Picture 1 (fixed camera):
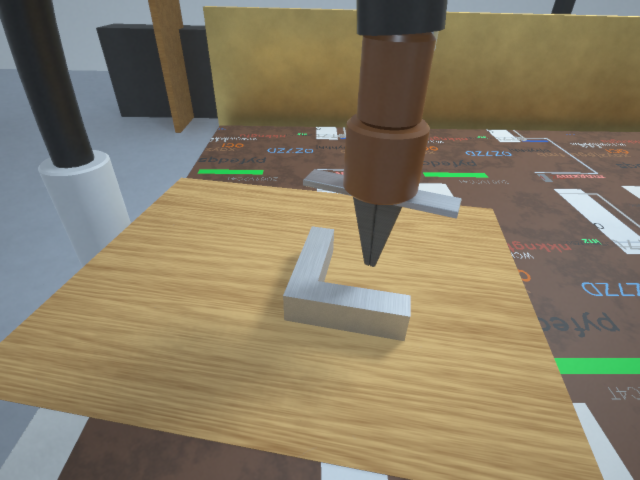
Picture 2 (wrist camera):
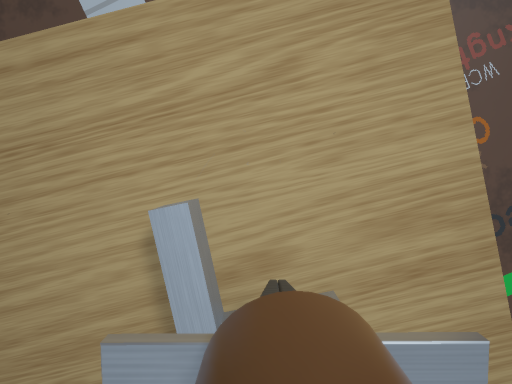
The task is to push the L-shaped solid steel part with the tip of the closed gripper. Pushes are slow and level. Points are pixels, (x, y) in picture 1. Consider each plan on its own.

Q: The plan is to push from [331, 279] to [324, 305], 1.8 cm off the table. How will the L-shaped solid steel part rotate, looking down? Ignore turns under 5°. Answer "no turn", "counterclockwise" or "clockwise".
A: no turn

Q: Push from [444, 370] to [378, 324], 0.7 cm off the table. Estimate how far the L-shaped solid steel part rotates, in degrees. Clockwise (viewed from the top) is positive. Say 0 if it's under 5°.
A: -8

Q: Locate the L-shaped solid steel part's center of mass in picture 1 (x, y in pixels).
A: [330, 286]

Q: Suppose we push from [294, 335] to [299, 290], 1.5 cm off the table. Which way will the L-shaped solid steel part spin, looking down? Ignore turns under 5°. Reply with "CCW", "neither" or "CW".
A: CW

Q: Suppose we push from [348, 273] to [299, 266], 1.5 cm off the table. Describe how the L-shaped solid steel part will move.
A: It slides, and turns counterclockwise by about 20° (seen from above).

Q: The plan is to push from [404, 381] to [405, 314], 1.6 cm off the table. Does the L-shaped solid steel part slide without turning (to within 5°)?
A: No

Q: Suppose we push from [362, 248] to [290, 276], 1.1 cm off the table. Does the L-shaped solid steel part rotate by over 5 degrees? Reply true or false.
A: true

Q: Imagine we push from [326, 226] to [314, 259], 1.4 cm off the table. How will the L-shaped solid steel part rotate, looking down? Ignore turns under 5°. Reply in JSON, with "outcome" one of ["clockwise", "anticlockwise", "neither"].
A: {"outcome": "anticlockwise"}

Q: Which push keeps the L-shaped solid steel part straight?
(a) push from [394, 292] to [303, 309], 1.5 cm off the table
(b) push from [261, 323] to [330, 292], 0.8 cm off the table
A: (b)

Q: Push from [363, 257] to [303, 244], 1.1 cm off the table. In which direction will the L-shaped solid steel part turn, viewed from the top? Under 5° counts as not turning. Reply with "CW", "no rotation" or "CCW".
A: CCW
